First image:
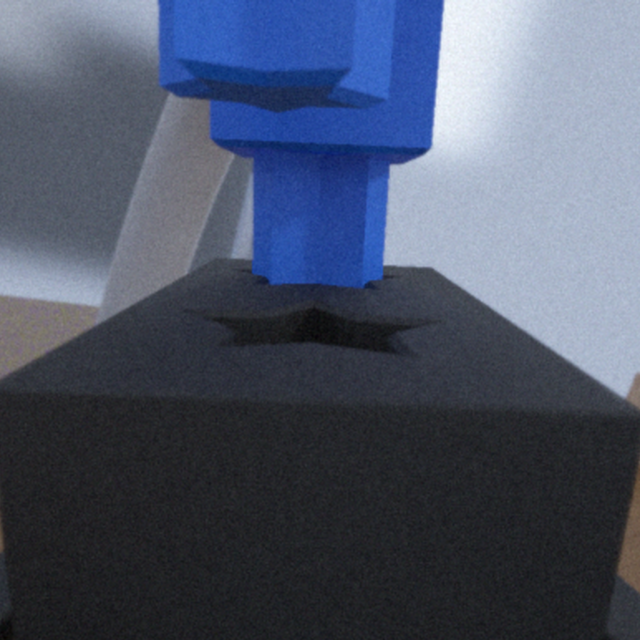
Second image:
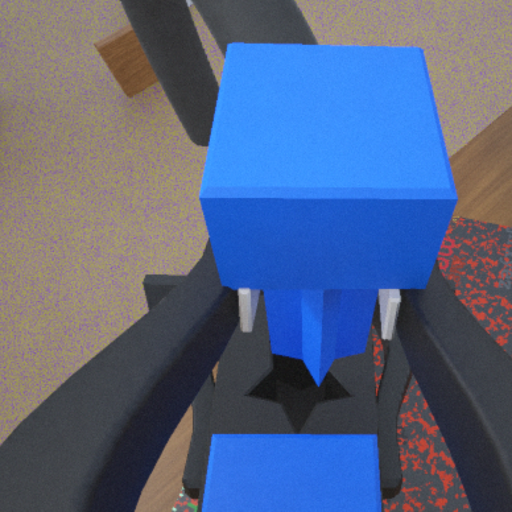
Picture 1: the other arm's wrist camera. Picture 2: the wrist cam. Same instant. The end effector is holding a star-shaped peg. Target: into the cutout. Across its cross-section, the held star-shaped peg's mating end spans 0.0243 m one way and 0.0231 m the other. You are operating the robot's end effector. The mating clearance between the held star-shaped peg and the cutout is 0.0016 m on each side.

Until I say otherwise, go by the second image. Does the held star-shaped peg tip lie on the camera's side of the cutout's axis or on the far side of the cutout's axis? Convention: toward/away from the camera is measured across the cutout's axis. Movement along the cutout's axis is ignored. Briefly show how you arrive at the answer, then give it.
The second image: leading end at [318, 340], cutout at [300, 377]
The first image: leading end at [271, 97], cutout at [311, 323]
Let g be the gap along the axis, d the offset away from the second image's camera, and s the offset to the right in the second image
s ≈ 4.8 mm
In the second image it looks 9.2 mm out along the axis: 0.35 g + 0.93 d - 0.04 s = 9.2
In the first image it looks 22.5 mm out along the axis: 0.98 g - 0.19 d = 22.5
Solving: g = 23.2 mm, d = 1.4 mm
Final answer: Far side
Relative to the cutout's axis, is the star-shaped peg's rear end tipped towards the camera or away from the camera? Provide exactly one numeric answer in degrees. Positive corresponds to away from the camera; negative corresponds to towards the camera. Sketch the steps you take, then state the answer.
If it were straight, the star-shaped peg would be seen about 25° from end-on
It's seen about 23° from end-on
Its rear end leans 25 - 23 = 2° towards the camera, so its leading end points away from the camera
Final answer: -2
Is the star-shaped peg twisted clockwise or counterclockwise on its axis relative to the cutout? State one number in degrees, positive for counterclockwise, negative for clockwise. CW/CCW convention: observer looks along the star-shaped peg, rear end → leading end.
1
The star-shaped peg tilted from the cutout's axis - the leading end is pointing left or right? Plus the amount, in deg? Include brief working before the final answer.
Leading end at [318, 340]
50 mm back along its center line: [322, 233]
If it were straight, that would be at [325, 229]
The difference has a component of 2.6 px left
At about 5.16 px/mm, that's 2.6 / 5.16 = 0.5 mm
Its rear end leans asin(0.5 / 50) = 1° that way, so its leading end points right
Final answer: Right, 1°
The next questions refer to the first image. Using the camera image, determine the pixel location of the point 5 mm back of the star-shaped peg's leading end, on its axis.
[273, 42]
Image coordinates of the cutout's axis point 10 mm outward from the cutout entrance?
[314, 233]
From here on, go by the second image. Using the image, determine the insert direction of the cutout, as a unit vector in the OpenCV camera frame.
[-0.06, 0.66, 0.75]
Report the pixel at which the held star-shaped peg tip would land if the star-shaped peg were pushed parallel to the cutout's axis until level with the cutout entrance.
[316, 373]
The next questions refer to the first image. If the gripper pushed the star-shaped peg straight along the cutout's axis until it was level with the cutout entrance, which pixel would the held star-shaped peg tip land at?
[267, 324]
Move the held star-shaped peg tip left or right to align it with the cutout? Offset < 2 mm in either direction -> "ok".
Right
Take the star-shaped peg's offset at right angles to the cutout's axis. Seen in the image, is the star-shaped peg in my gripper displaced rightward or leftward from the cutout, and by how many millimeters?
Leftward, 4.9 mm
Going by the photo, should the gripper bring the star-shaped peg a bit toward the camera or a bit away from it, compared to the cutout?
A bit away from the camera, 1.0 mm.
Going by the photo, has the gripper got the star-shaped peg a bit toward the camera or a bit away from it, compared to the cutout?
A bit toward the camera, 1.0 mm.
